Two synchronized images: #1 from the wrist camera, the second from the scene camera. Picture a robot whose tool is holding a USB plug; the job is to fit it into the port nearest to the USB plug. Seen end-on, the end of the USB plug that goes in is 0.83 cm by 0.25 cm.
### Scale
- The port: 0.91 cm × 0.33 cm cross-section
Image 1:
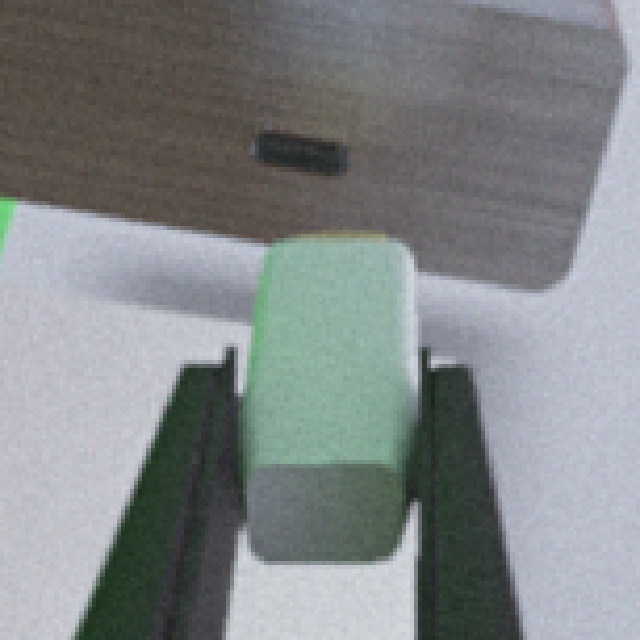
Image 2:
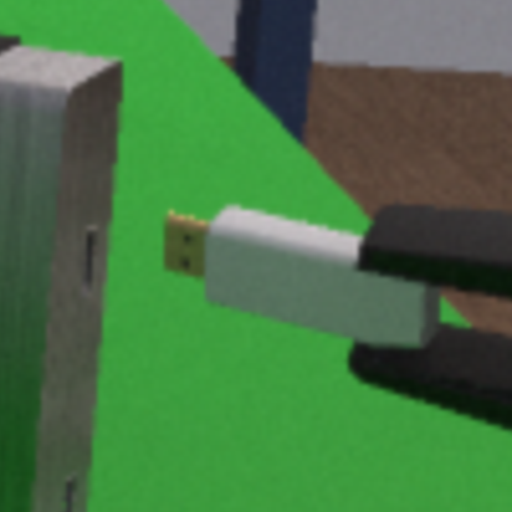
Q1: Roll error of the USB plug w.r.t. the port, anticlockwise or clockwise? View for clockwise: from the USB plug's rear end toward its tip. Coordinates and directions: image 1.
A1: Anticlockwise

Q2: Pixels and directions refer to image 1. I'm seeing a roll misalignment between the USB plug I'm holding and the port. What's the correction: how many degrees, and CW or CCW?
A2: 12° CW

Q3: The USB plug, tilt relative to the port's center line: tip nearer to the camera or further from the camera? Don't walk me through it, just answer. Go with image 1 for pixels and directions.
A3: Further

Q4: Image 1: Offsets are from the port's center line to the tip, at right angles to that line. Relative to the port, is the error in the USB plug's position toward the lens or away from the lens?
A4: Away from the lens

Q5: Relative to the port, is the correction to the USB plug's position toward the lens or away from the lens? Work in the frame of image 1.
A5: Toward the lens
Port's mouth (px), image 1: [300, 153]
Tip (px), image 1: [340, 245]
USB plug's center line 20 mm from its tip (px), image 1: [332, 375]
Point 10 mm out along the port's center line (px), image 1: [294, 219]
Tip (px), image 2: [167, 241]
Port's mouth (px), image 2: [88, 263]
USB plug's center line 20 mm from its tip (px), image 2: [311, 277]
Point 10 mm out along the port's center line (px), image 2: [161, 275]
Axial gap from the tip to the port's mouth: 9.9 mm
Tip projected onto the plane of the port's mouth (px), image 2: [94, 229]
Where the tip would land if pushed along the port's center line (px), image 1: [343, 178]

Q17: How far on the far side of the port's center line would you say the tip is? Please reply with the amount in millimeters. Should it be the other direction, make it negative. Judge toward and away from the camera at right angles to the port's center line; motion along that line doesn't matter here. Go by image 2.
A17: 0.6
